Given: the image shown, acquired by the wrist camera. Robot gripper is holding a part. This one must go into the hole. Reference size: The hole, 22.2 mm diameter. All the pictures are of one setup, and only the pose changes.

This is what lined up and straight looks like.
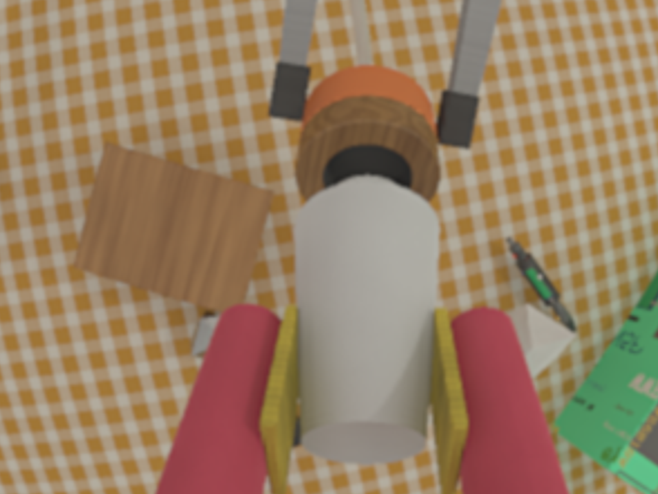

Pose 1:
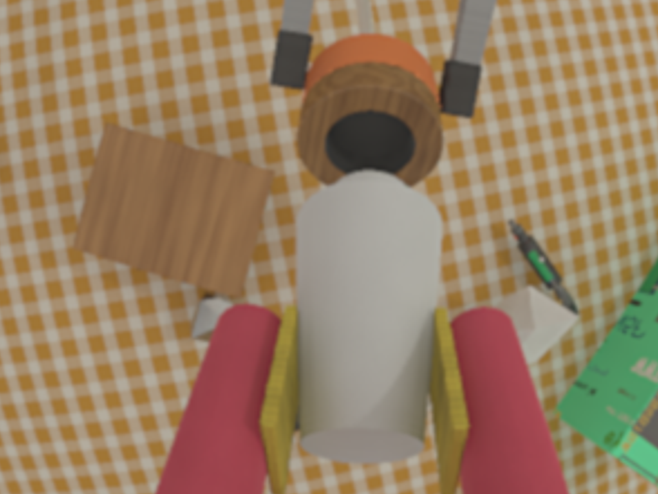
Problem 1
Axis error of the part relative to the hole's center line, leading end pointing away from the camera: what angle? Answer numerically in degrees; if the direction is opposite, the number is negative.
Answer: -2.5
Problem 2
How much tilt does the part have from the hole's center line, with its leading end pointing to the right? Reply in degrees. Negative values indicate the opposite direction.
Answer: 0.9
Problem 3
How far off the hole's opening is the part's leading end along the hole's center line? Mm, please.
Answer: 13 mm

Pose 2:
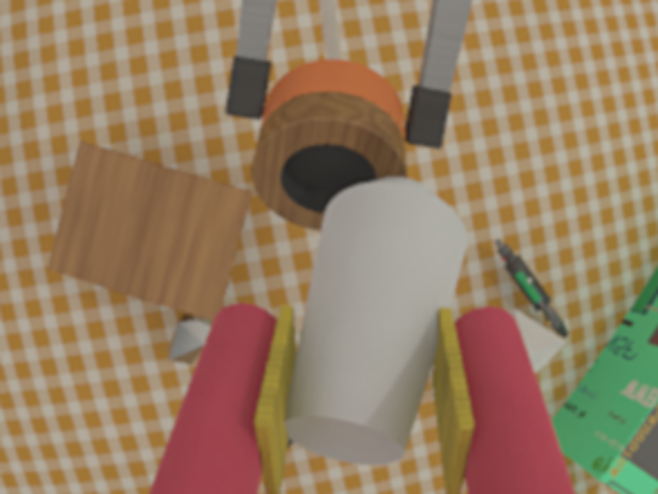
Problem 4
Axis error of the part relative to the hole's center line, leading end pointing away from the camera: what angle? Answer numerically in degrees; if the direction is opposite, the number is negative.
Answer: -0.4
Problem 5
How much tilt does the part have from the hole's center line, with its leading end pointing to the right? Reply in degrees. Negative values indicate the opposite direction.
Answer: 11.3
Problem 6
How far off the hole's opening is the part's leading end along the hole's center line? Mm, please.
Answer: 2 mm

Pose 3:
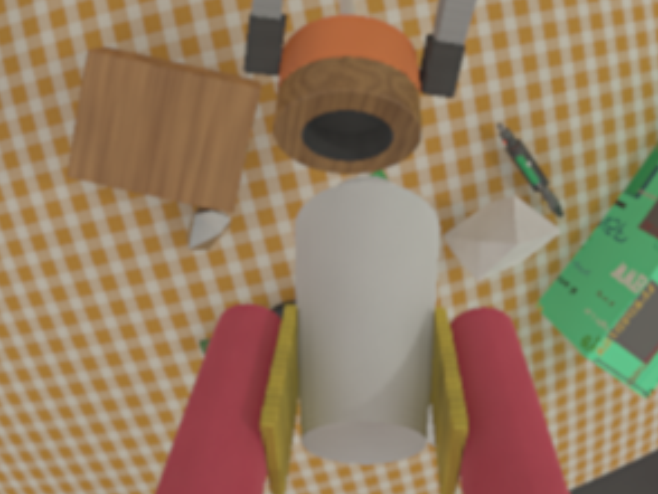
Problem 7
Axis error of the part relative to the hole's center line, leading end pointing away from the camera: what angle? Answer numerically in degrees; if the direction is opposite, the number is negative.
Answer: 16.8
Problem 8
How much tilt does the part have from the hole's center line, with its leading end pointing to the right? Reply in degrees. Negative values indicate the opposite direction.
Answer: 0.8
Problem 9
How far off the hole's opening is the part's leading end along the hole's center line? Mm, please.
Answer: 15 mm

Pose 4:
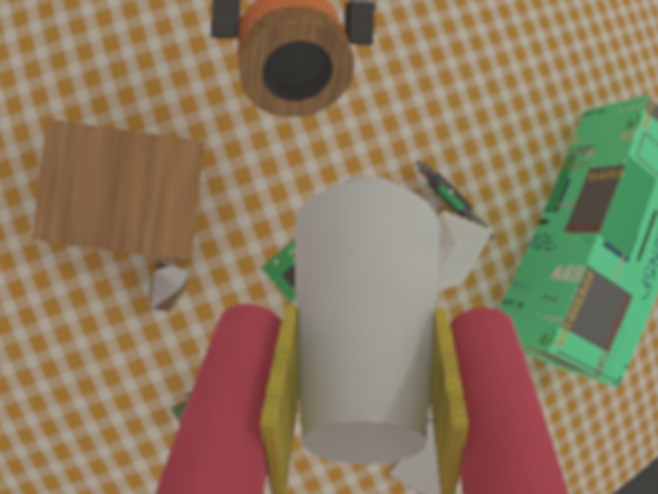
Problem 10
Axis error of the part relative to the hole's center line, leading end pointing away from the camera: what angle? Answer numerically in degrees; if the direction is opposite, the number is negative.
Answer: 2.8
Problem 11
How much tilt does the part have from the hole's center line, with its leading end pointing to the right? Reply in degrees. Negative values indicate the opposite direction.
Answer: 12.8
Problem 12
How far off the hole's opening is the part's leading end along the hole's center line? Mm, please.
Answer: 59 mm

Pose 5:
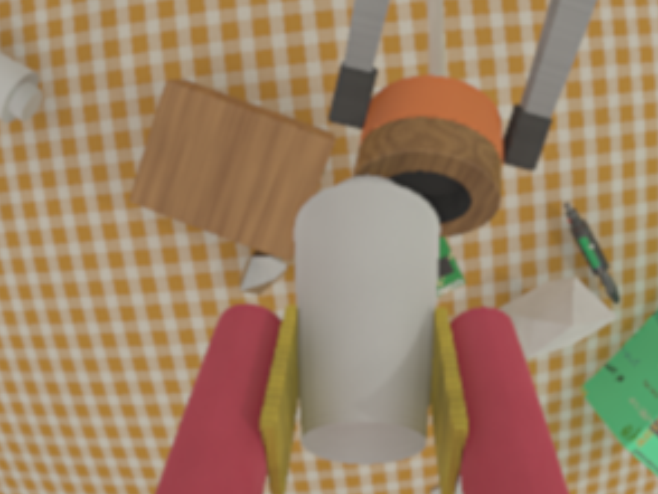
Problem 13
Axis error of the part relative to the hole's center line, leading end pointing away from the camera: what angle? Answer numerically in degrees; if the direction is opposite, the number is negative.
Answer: 11.2
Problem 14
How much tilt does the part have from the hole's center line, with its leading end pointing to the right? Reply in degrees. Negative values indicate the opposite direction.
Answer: -7.8
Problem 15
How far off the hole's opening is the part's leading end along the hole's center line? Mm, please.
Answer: 4 mm

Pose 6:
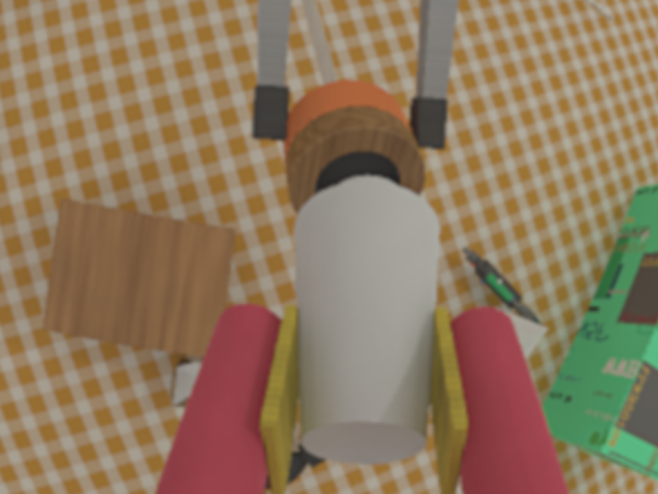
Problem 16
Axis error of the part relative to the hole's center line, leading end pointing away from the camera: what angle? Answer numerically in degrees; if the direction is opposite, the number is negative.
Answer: -2.3
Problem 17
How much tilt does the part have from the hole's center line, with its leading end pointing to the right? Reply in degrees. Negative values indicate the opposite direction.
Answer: 11.4
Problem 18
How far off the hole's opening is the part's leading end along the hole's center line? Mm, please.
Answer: 13 mm

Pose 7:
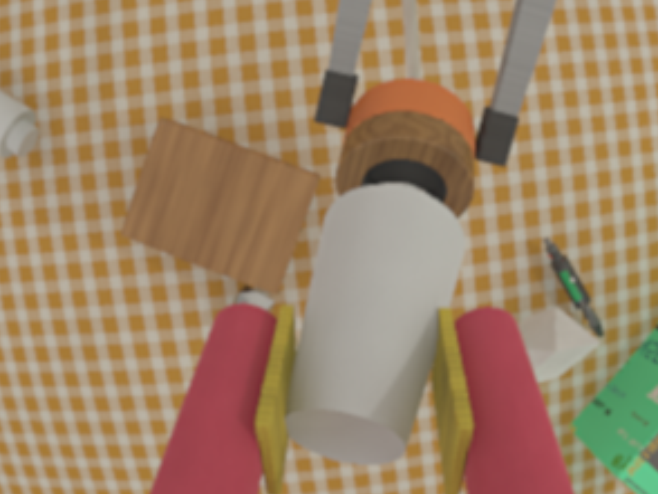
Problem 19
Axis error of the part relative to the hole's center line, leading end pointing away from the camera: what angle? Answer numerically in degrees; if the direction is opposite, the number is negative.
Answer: 6.0
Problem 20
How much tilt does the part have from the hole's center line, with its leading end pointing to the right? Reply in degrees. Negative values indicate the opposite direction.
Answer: 4.2
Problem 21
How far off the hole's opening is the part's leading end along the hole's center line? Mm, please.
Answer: 12 mm
